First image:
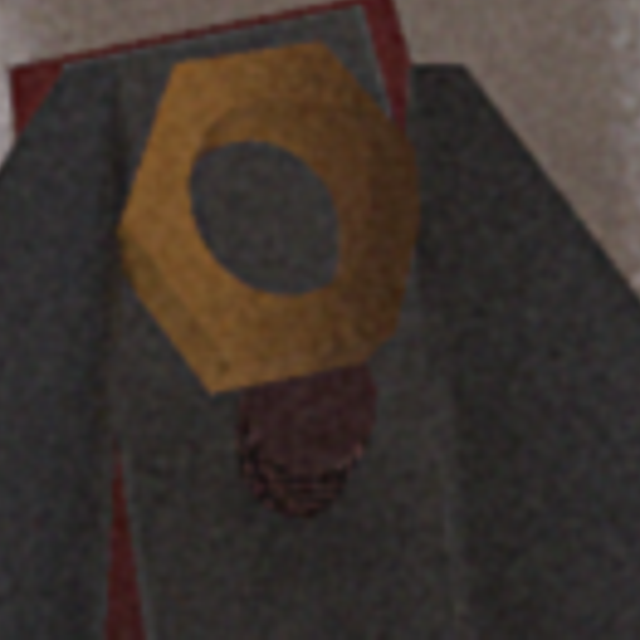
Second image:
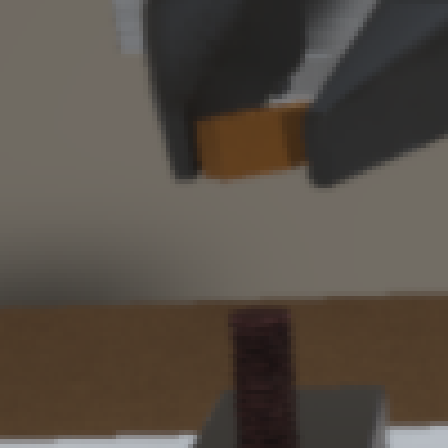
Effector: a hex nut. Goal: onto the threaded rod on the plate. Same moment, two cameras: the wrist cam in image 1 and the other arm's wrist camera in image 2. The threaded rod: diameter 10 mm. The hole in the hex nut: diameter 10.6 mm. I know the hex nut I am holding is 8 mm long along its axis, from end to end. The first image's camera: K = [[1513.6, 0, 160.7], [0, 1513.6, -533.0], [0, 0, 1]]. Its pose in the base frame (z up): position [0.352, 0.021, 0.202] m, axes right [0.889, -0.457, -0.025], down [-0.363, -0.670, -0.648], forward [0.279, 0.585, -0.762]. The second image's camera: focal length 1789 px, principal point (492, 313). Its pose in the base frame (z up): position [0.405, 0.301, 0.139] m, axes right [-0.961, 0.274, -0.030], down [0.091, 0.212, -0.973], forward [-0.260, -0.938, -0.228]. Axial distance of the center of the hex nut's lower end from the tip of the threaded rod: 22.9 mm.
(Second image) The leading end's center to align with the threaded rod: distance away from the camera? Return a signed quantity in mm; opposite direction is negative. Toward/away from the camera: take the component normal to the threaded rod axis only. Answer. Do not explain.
6.1

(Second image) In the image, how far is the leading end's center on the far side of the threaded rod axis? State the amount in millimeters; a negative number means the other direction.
-6.1

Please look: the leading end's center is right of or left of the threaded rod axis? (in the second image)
Right

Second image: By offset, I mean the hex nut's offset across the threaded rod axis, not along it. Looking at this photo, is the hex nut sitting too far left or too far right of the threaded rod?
It's sitting too far right.

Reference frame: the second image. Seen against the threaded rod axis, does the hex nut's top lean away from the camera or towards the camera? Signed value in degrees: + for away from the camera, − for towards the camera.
3
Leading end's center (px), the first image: (256, 230)
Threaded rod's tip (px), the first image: (308, 392)
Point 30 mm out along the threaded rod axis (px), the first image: (334, 294)
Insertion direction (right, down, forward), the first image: [0.03, 0.65, 0.76]
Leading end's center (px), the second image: (265, 169)
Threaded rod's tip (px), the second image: (259, 312)
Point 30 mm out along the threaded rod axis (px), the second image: (247, 116)
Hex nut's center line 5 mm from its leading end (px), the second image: (259, 135)
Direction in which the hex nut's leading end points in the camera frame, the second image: [0.17, 0.97, 0.19]
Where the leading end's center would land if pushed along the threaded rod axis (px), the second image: (274, 321)
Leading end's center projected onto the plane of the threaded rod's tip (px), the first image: (249, 313)
